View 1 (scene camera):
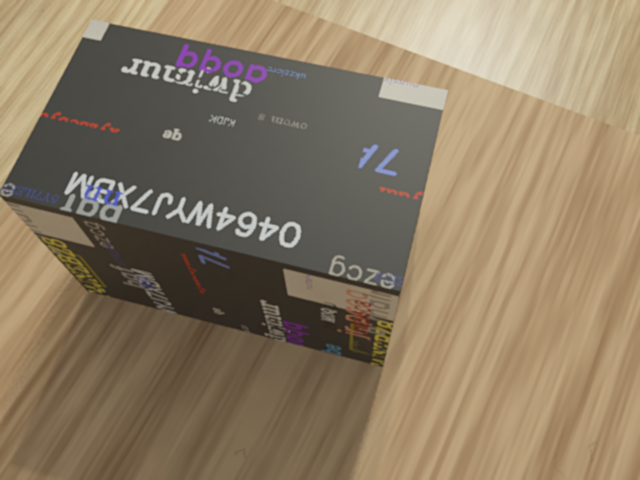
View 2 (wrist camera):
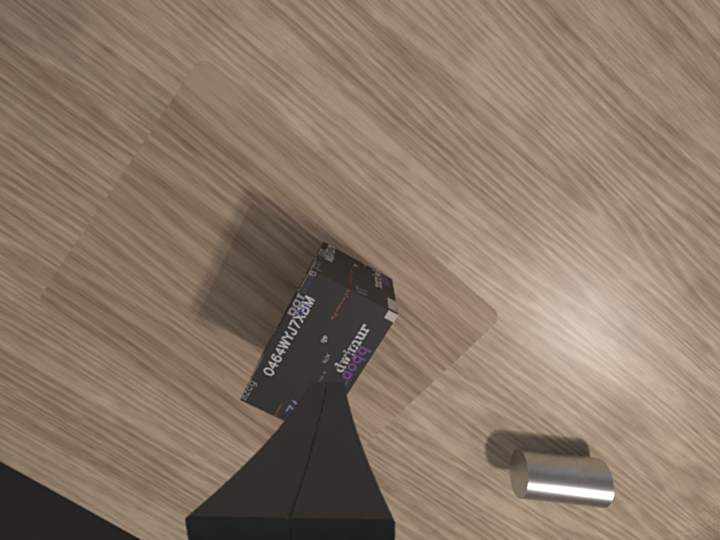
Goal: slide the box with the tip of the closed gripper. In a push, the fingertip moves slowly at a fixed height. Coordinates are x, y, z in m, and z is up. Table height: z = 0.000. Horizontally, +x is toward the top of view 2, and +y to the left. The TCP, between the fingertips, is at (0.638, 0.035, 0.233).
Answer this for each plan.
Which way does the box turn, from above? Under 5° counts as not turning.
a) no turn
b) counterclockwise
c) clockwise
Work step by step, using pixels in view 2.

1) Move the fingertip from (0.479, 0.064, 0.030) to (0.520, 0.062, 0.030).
Center of mass: (321, 335)
Path: (319, 417) to (321, 373)
The line of the push goes through the center of mass.
That leaves almost no lever to turn it.
Answer: a
